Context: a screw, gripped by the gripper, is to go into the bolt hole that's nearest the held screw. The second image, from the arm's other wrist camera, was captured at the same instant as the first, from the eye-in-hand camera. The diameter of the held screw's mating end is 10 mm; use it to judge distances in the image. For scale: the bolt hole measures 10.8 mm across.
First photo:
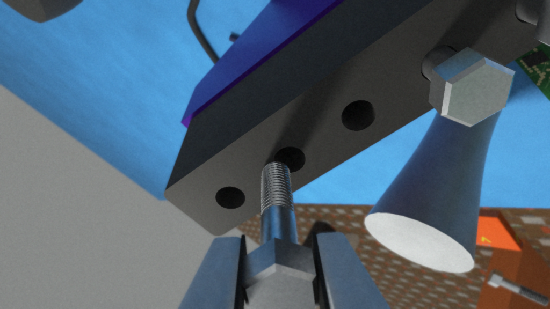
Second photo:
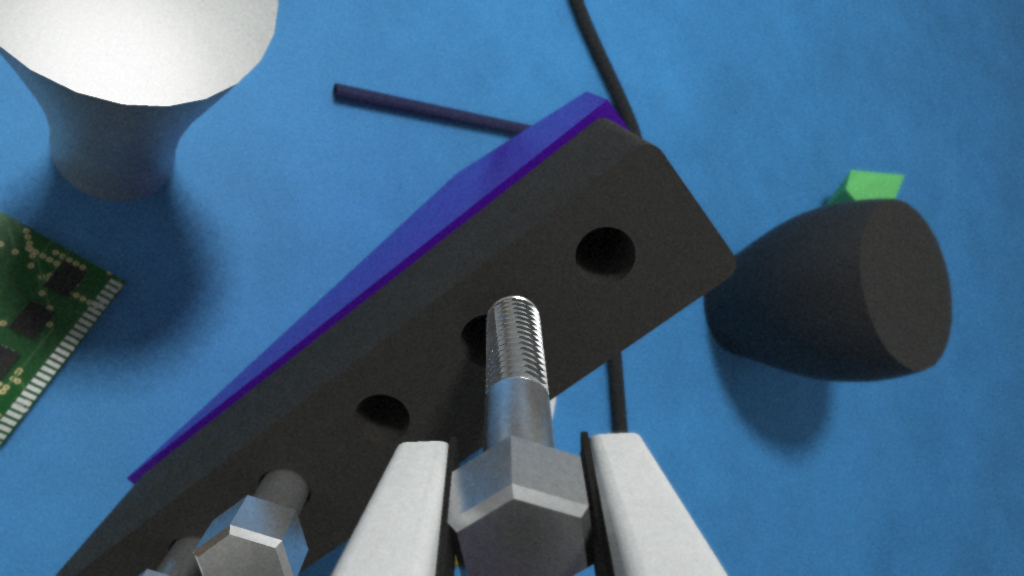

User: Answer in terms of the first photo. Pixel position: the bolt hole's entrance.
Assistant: (289, 160)
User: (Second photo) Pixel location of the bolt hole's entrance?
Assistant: (488, 341)
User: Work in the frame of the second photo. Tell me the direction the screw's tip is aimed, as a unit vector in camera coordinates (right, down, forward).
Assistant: [-0.02, -0.45, 0.89]
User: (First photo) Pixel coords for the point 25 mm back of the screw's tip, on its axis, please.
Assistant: (277, 217)
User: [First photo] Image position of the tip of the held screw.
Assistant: (275, 173)
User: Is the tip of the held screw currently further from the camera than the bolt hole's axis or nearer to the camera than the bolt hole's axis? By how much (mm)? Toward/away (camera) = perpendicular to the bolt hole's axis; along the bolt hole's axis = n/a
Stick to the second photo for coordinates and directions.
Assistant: 5.1 mm nearer
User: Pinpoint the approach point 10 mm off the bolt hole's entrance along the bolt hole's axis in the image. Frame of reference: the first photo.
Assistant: (291, 178)
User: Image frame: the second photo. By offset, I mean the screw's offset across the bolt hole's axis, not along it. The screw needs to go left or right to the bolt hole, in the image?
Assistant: Left
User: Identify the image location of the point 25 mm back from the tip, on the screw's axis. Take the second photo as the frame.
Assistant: (517, 400)
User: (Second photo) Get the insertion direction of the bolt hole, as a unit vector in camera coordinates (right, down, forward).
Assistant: [-0.01, -0.33, 0.94]
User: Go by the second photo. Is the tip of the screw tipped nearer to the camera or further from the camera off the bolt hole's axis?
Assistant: nearer
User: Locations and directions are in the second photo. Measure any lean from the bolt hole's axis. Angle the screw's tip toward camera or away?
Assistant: away
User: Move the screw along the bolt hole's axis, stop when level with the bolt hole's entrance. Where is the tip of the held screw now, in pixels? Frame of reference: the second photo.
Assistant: (513, 316)
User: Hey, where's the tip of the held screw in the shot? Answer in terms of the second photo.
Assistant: (513, 317)
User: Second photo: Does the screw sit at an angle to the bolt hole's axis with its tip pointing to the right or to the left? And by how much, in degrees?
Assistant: 1° left
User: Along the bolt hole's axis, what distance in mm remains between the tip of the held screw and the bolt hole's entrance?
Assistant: 0.7 mm
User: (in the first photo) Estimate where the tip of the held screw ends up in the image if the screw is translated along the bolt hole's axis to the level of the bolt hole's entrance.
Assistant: (275, 172)
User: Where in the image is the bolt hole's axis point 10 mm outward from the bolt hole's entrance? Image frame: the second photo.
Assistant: (487, 365)
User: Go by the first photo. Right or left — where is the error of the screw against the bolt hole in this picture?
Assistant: Left
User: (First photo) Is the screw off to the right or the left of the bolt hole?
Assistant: It's off to the left.
